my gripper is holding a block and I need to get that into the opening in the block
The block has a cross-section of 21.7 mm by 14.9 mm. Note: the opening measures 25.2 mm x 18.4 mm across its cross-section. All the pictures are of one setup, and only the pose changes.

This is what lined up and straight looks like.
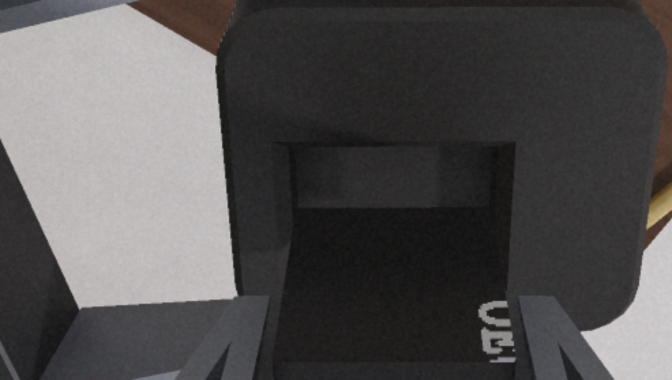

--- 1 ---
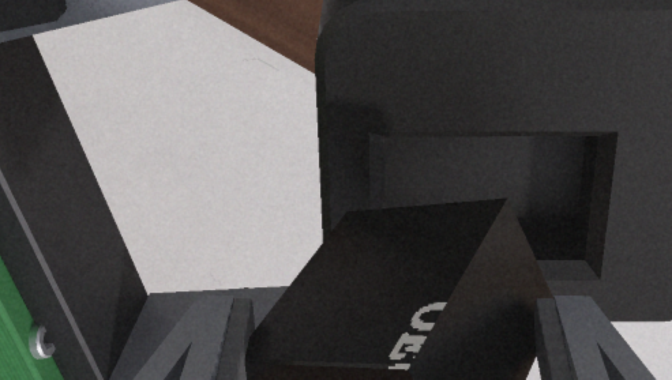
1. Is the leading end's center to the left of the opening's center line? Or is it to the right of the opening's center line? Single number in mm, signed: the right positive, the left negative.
-5.3

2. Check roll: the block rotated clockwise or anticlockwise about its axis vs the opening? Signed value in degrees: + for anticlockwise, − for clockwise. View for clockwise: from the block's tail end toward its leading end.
25

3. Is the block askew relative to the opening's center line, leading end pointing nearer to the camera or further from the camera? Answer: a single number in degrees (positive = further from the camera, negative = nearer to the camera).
-3

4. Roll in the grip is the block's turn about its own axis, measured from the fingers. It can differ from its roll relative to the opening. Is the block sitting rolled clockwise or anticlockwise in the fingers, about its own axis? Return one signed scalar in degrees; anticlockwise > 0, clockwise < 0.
27

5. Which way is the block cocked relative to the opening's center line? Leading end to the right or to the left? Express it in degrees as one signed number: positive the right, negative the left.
27
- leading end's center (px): [449, 256]

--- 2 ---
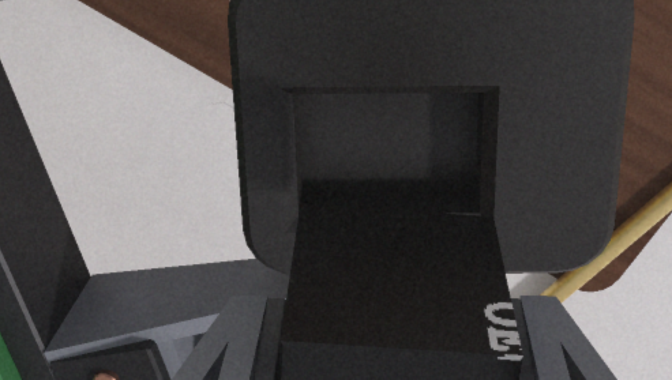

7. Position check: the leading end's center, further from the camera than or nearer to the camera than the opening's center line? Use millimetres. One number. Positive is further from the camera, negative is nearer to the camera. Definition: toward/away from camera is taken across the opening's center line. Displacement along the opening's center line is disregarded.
2.3

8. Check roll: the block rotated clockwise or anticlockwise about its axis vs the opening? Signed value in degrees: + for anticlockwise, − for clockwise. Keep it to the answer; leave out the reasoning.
-5

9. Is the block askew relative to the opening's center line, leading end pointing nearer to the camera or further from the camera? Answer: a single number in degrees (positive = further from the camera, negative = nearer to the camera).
0

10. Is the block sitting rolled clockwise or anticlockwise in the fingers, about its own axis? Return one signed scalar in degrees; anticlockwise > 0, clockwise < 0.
-5

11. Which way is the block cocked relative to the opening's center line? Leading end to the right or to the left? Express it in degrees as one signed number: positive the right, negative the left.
0
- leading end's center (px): [391, 264]

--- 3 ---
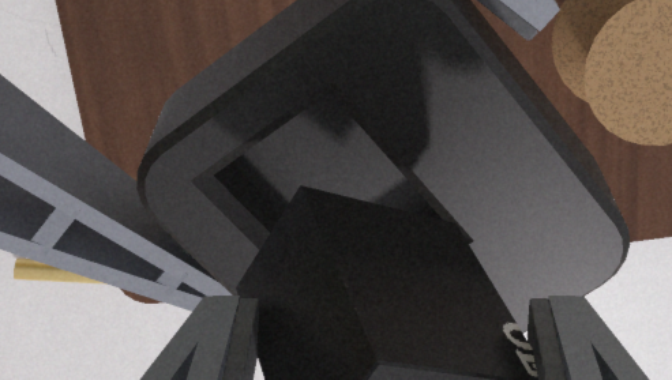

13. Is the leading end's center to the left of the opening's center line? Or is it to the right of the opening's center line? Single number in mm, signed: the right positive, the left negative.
1.7

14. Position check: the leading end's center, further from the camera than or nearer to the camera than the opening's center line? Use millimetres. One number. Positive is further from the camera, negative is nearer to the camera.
-1.2

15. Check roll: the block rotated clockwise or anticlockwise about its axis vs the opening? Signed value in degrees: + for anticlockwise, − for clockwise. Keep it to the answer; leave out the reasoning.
22

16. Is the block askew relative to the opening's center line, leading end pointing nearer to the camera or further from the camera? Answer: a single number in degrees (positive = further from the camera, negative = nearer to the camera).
-10

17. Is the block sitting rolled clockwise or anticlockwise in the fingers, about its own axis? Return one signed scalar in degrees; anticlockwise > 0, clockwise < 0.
-33

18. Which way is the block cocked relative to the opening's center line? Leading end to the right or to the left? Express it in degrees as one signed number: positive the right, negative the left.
-19
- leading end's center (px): [348, 252]
